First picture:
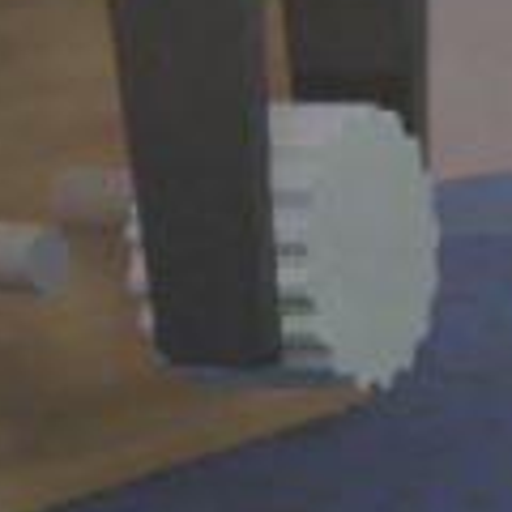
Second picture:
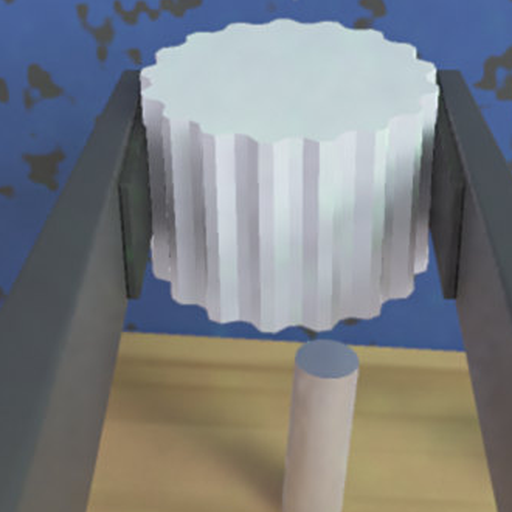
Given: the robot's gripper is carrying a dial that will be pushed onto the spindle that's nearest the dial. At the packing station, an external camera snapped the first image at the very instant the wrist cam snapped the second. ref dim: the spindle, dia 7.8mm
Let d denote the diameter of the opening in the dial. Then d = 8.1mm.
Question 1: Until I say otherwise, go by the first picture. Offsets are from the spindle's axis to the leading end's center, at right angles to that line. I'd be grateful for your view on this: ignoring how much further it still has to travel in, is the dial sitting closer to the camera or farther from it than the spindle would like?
farther
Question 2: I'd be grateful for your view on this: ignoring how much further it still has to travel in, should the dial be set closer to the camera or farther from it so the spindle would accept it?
closer
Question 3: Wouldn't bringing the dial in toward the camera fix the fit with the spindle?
Yes
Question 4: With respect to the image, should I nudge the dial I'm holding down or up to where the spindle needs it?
down
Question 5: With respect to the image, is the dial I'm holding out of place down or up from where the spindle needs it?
up
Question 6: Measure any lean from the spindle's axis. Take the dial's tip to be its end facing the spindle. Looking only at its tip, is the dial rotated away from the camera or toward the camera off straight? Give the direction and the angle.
Toward the camera, 4°
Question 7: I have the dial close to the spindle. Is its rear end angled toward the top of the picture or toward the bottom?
Top
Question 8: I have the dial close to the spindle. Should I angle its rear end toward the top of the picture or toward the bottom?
Bottom
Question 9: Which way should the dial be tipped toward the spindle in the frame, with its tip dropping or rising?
rising
